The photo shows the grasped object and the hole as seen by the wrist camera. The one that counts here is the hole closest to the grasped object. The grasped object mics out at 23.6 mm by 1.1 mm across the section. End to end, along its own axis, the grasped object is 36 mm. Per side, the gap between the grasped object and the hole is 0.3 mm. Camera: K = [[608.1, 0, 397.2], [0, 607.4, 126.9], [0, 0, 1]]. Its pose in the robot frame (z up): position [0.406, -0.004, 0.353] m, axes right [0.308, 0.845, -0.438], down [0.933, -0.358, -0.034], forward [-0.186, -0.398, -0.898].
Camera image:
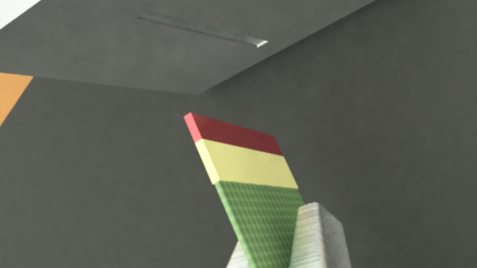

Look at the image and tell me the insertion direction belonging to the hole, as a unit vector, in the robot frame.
[-1.00, 0.00, 0.00]
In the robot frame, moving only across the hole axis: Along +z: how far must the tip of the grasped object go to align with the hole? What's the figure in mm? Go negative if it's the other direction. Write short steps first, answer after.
Move right ≈ 0.2 mm, along [0.00, 0.78, -0.62]
Move to the far side ≈ -2.8 mm, along [0.00, -0.62, -0.78]
z: 0.2 × -0.62 + -2.8 × -0.78 = 2.1 mm
Answer: 2.1
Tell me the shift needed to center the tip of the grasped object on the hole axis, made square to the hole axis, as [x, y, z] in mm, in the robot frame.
[0.0, 1.9, 2.0]
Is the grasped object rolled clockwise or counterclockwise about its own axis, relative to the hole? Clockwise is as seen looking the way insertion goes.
Clockwise
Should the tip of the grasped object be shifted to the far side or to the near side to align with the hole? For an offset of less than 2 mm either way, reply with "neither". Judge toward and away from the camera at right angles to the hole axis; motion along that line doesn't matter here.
Near side
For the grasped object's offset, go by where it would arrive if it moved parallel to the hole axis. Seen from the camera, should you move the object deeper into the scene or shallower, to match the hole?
Shallower
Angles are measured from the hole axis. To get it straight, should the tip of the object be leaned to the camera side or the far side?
Lean it 6° to the camera side.
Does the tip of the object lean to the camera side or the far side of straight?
It leans to the far side, by 6°.
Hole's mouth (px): [209, 31]
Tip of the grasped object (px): [234, 127]
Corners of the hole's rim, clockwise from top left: [138, 17], [147, 12], [265, 41], [257, 46]
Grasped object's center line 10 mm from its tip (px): [261, 186]
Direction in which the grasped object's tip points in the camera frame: [-0.45, -0.86, 0.25]
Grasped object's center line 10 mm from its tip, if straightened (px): [252, 191]
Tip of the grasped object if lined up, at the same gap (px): [234, 122]
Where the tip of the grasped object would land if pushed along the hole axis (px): [209, 38]
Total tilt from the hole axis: 10°
